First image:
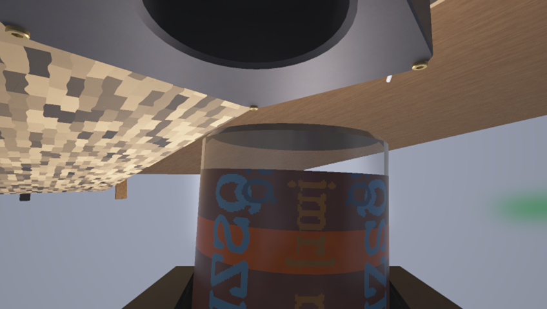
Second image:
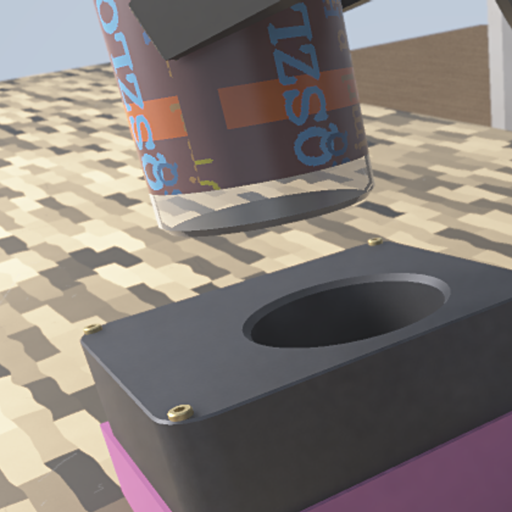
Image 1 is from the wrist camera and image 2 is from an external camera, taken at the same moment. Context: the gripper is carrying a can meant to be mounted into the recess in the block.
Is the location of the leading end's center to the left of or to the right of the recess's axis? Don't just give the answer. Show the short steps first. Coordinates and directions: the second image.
Leading end at (270, 210), recess at (347, 306)
Gap along the axis ≈ 33.8 mm
Pushed straight in, it lands at (298, 327)
Its miss has a component of 51.7 px to the left
Scale that way ≈ 3.47 px/mm
Offset = 51.7 / 3.47 = 14.9 mm
Final answer: left

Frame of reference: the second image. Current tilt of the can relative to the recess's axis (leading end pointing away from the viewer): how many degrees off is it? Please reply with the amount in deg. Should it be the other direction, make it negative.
-2

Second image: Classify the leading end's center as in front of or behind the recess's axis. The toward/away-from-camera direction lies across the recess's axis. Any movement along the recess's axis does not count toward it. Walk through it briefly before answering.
The second image: leading end at (270, 210), recess at (347, 306)
The first image: leading end at (293, 141), recess at (248, 23)
Let g be the gap along the axis, d the offset away from the second image's camera, and s the offset to the right in the second image
s ≈ -14.9 mm
In the second image it looks 29.0 mm out along the axis: 0.95 g + 0.3 d + 0.01 s = 29.0
In the first image it looks 15.4 mm across the axis (right is positive): -0.91 d - 0.4 s = 15.4
Solving: g = 34.0 mm, d = -10.4 mm
Final answer: in front
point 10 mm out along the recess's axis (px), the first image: (247, 55)
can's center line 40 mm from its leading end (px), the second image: (233, 52)
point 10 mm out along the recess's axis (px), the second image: (340, 274)
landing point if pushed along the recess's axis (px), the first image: (293, 44)
